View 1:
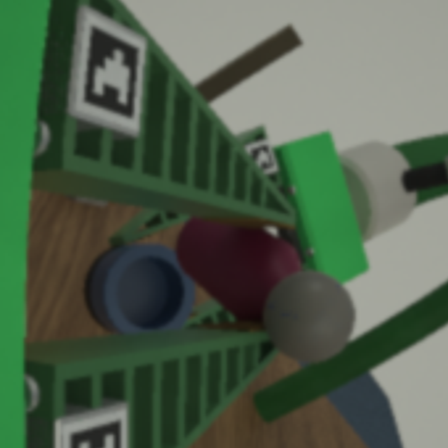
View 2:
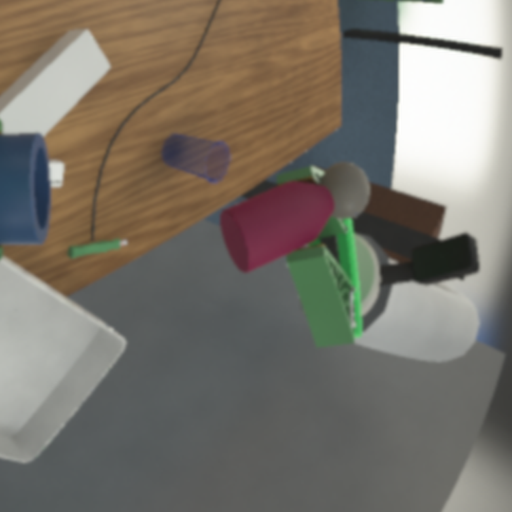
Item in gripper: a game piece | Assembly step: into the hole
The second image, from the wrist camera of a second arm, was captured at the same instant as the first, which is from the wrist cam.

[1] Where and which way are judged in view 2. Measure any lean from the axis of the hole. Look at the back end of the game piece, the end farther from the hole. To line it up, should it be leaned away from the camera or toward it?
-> Toward it

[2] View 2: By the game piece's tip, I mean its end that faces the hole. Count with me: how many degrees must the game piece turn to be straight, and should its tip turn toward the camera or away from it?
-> 6 degrees, away from the camera.

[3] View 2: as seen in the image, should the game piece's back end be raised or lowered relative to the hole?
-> it should be lowered.

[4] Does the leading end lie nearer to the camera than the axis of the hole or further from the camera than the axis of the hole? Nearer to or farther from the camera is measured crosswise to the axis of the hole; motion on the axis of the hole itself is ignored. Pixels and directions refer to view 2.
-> further
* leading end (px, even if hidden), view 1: (212, 243)
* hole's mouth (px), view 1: (151, 293)
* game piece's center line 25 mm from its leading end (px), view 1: (252, 273)
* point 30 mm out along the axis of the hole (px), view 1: (182, 296)
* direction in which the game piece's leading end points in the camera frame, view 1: [-0.51, -0.39, 0.77]
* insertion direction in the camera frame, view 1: [-0.54, -0.04, 0.84]
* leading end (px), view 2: (233, 242)
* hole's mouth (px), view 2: (42, 188)
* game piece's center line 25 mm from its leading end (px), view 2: (289, 217)
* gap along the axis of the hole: 71.1 mm
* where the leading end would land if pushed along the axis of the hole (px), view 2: (44, 244)
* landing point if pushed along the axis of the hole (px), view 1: (130, 247)

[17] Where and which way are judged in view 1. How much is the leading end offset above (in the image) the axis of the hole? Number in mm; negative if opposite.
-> +18.3

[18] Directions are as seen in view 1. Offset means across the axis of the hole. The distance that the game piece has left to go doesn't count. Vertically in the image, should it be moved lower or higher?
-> Lower
